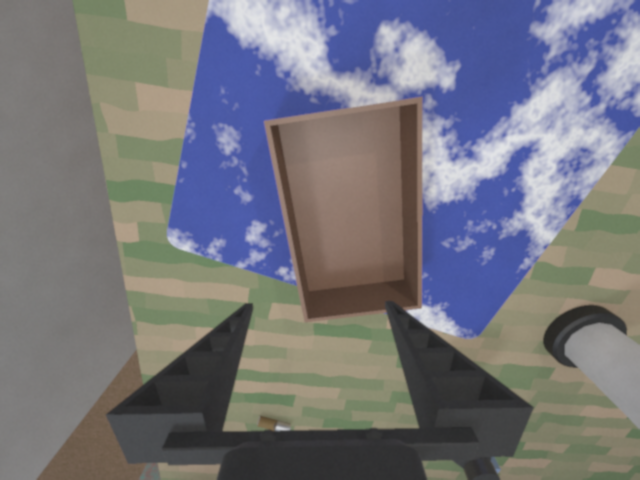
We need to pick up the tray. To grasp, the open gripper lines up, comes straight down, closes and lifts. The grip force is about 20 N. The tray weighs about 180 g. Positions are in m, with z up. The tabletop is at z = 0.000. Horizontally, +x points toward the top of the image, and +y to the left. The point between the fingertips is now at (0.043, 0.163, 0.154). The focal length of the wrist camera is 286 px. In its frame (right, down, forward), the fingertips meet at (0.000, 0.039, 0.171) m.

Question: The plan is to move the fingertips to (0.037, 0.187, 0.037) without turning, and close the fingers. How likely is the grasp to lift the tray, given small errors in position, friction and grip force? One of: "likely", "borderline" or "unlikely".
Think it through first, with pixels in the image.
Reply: Open fingertips: (254, 237) and (334, 236)
Their height above the table: 0.037 m
Way in: clear.
The fingers overlap it by 0.018 m from their tips.
Width at the pads: 0.004 m
Once gripped, the pads press on it about 5° from head-on.
Weight: about 180 g
Center of mass: (349, 215), 0.060 m horizontally from the middle of where it's gripped
The pads can hold that.
Answer: likely
